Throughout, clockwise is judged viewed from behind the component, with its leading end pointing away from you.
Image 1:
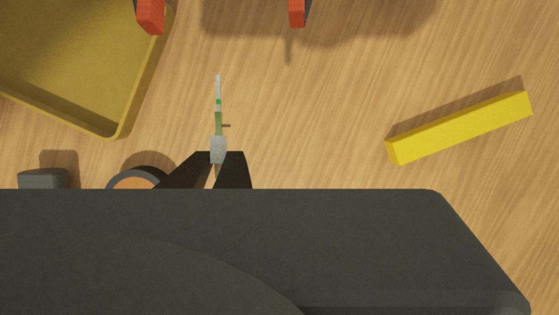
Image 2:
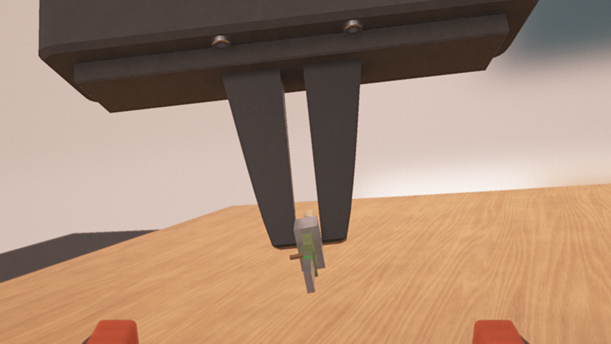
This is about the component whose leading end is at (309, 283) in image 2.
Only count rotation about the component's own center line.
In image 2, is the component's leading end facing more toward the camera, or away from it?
Toward
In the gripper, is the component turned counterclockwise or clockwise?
Clockwise
